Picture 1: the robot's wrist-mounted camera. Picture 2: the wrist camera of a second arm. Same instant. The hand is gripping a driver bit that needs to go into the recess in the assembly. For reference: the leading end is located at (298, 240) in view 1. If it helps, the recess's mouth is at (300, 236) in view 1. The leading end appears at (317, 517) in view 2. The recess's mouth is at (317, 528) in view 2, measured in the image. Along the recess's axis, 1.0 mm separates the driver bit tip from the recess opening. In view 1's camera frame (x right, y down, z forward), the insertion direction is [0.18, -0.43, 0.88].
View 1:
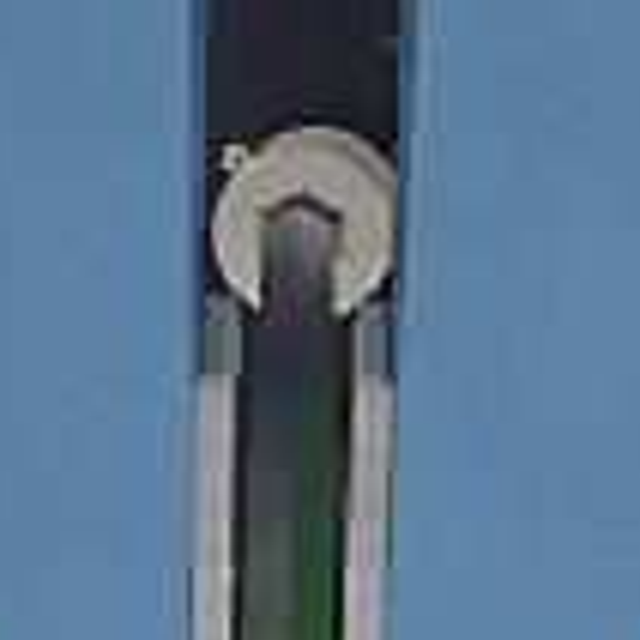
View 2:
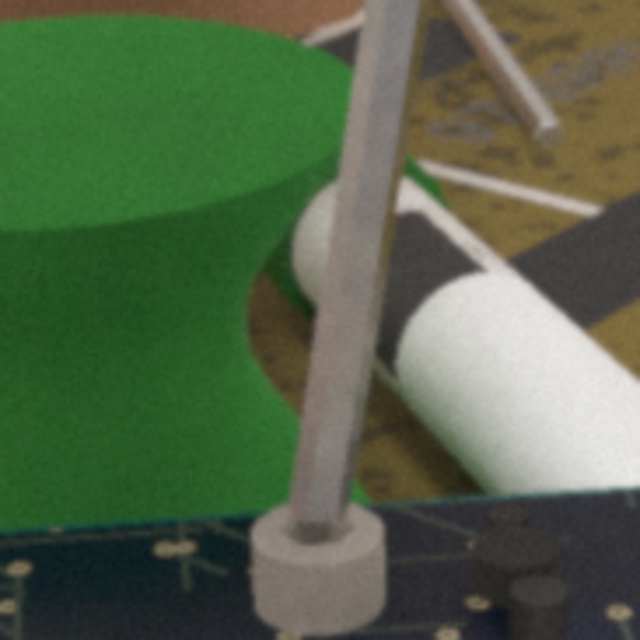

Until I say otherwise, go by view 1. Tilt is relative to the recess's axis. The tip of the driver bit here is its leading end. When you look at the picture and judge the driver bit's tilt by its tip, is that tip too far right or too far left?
The tip is too far left.
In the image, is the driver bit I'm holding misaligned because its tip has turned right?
No
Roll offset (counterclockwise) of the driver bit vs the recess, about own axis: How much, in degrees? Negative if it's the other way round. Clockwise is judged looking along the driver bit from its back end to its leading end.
0
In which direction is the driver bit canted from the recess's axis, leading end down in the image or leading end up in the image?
up
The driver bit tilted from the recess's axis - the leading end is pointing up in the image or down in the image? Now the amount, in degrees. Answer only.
up, 11°
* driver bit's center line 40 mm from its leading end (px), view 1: (288, 601)
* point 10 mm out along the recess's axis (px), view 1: (271, 277)
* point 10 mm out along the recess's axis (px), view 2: (313, 411)
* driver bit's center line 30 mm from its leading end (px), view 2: (378, 127)
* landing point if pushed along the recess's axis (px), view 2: (317, 528)
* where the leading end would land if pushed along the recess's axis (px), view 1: (301, 236)
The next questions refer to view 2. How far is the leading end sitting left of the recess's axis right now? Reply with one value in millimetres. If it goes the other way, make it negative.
0.0
